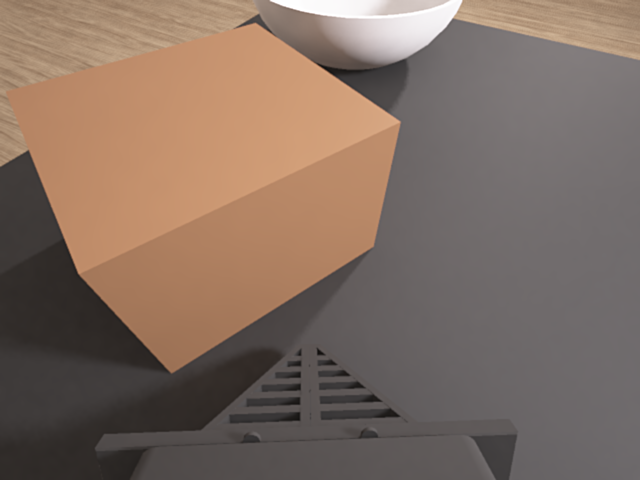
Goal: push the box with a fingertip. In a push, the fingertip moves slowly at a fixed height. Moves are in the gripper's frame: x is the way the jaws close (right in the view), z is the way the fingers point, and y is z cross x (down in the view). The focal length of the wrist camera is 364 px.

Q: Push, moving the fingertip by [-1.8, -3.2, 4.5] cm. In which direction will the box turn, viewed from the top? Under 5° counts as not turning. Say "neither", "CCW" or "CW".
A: CCW
